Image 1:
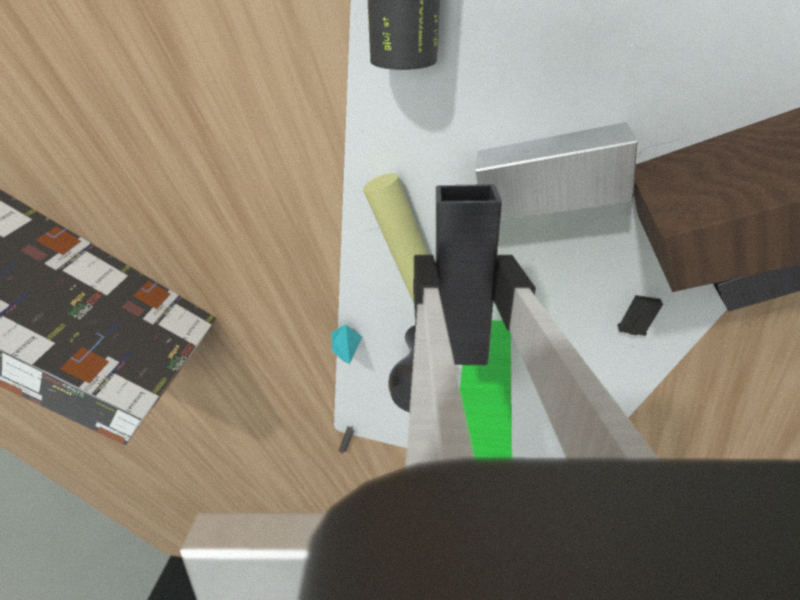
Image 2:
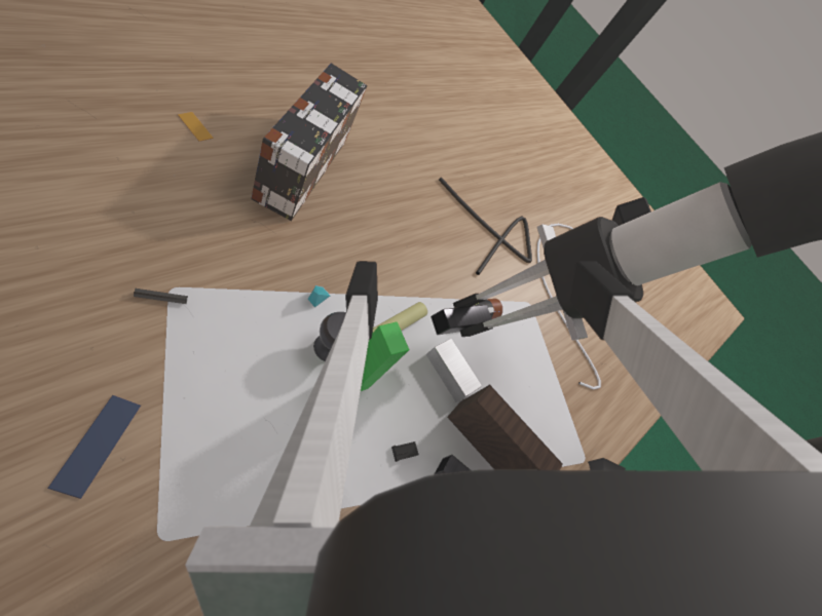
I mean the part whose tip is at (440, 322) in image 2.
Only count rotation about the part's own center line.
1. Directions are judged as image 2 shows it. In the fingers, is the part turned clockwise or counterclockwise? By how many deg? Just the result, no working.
4.0° counterclockwise
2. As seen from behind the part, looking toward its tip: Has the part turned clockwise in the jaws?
Yes
